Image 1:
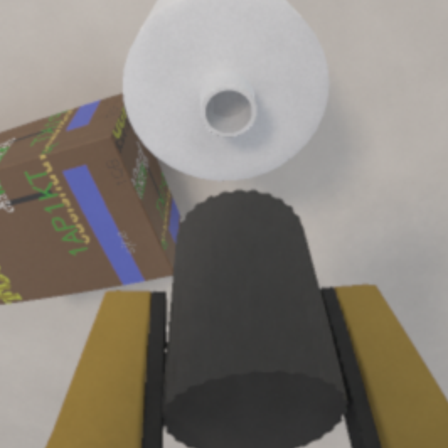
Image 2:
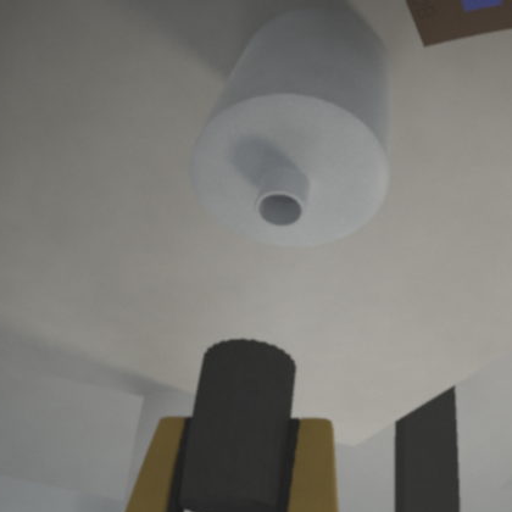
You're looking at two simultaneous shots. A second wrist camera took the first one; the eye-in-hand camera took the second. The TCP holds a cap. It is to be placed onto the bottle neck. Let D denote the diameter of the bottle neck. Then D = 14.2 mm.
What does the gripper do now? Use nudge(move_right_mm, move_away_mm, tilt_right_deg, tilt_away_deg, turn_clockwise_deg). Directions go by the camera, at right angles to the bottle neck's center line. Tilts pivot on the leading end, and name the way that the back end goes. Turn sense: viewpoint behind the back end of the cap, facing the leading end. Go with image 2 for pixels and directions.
nudge(0.2, 0.6, 0, 0, 0)
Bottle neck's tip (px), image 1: (228, 112)
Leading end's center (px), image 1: (240, 242)
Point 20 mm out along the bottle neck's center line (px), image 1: (232, 150)
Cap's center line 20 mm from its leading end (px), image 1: (249, 342)
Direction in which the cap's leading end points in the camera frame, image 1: [0.01, -0.43, 0.90]
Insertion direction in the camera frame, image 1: [0.00, -0.43, 0.90]
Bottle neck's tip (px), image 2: (279, 210)
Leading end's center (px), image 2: (249, 364)
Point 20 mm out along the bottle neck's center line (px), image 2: (268, 264)
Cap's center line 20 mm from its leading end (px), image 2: (237, 453)
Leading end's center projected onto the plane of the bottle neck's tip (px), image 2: (279, 208)
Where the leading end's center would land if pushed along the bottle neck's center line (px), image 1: (228, 114)
